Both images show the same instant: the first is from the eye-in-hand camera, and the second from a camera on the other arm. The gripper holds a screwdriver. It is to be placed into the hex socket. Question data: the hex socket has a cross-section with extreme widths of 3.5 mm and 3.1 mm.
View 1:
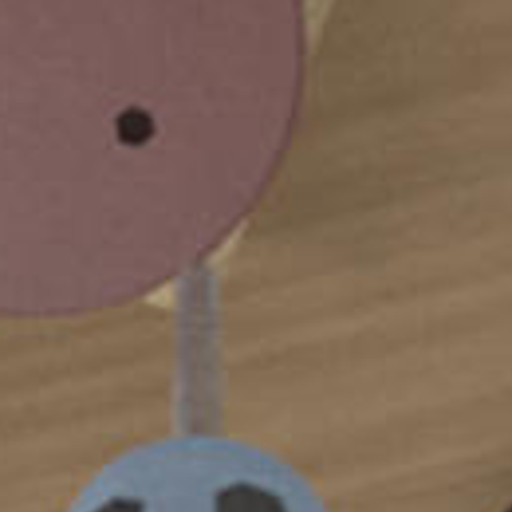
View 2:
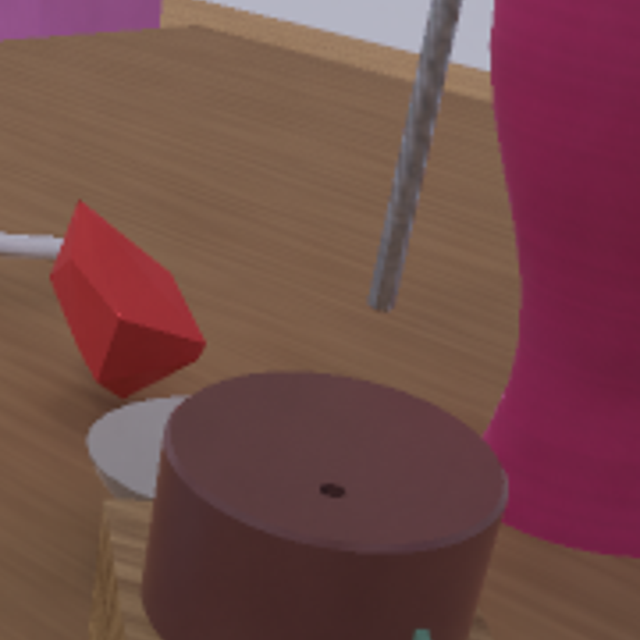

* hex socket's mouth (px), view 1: (134, 126)
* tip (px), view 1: (197, 278)
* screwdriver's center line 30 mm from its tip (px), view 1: (198, 453)
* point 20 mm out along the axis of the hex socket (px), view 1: (134, 213)
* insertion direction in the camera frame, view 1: [-0.02, -0.50, 0.87]
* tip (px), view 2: (380, 307)
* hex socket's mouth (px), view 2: (332, 490)
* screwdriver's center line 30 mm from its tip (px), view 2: (439, 35)
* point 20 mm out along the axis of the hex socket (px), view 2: (364, 343)
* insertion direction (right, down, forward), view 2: [-0.08, 0.83, 0.55]
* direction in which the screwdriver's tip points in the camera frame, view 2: [-0.09, 0.84, 0.53]
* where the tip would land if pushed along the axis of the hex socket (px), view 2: (335, 512)
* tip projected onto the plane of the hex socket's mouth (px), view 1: (189, 154)
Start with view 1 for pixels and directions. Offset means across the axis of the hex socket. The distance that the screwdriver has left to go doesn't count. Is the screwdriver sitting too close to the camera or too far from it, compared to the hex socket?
Too far
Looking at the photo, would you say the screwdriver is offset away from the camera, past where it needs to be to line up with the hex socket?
Yes
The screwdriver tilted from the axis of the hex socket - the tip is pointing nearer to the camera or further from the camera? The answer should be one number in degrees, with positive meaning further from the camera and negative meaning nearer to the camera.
1
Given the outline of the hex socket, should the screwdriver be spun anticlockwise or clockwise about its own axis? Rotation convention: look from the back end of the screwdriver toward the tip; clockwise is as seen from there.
clockwise
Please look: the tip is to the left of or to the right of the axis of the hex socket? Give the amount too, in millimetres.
right, 4.3 mm
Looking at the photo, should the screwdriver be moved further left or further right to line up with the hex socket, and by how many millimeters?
Further left, 4.3 mm
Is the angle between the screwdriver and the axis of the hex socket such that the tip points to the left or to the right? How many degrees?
right, 1°
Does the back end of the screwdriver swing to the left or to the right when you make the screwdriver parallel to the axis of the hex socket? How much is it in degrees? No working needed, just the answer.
right, 1°
